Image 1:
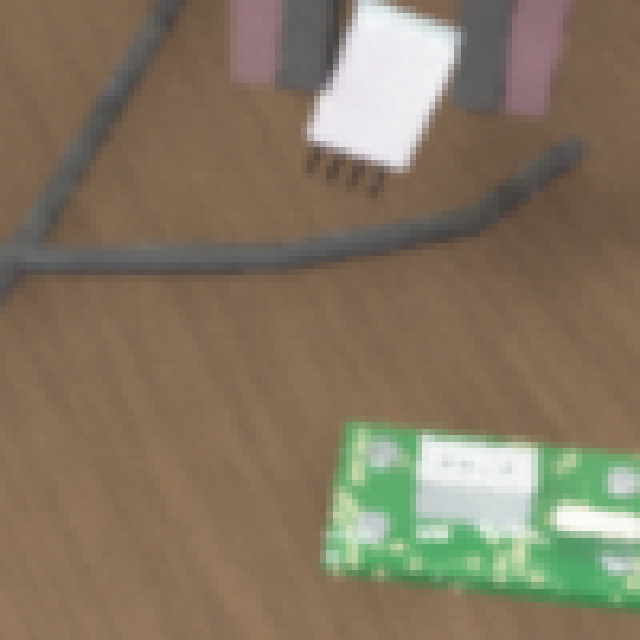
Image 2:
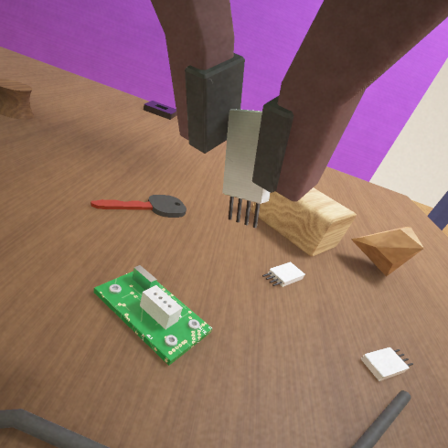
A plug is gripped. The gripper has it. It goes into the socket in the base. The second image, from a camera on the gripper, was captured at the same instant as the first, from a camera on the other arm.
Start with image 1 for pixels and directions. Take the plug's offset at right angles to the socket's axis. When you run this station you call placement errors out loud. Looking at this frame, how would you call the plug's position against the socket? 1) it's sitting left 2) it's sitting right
1
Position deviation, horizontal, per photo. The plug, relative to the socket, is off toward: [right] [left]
Left
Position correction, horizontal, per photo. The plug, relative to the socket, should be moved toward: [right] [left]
Right
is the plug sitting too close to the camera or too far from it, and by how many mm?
too far from the camera, 2.7 mm
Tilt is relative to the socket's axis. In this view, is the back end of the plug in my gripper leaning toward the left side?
No
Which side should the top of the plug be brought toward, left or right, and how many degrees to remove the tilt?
Left, 16°
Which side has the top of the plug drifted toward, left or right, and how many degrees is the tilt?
Right, 16°
